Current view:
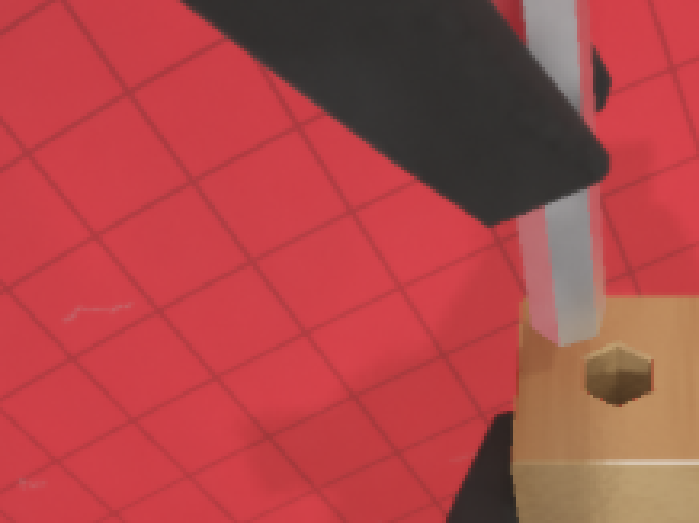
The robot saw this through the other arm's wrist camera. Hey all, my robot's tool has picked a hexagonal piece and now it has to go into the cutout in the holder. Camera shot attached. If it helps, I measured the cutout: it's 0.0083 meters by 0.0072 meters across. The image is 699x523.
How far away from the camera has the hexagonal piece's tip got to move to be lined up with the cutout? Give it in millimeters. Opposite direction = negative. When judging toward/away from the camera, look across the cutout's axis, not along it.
-1
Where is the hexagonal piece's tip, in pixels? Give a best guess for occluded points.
[569, 318]
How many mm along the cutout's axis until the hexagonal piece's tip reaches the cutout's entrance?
9 mm
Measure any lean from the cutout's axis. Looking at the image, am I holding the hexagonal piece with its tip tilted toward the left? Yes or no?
No
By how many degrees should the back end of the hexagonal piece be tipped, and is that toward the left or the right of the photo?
1.6°, toward the right.
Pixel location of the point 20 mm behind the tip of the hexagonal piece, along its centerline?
[555, 172]
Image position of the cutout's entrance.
[617, 373]
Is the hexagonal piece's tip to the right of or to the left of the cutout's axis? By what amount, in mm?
5 mm left
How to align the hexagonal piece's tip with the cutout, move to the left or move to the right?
right
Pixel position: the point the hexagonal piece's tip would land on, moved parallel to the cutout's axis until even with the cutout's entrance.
[571, 371]
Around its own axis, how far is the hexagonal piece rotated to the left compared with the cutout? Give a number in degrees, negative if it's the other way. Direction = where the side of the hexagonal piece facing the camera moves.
11.9
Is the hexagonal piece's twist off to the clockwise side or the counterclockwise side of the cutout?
clockwise
